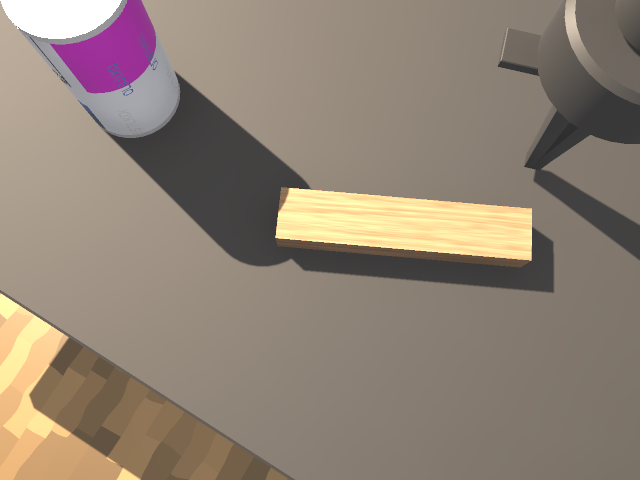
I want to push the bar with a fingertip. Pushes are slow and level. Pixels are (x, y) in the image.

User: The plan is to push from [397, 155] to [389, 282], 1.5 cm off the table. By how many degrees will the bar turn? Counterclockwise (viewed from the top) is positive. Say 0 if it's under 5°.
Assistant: 32
